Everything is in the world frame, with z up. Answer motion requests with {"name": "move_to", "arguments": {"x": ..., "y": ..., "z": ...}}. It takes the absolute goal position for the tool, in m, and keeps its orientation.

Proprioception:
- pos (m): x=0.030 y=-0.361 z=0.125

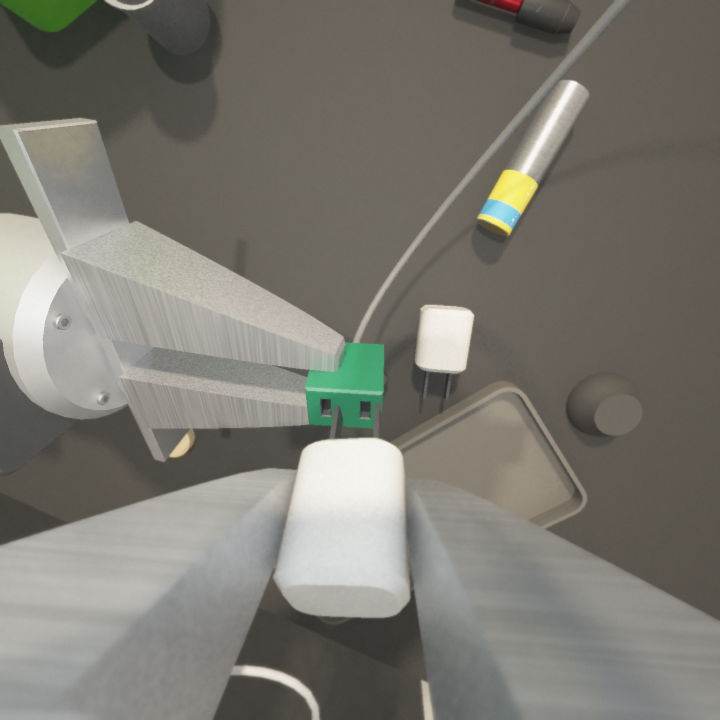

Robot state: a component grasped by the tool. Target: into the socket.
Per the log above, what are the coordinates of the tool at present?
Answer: x=0.030 y=-0.361 z=0.125
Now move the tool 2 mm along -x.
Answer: {"name": "move_to", "arguments": {"x": 0.028, "y": -0.361, "z": 0.125}}
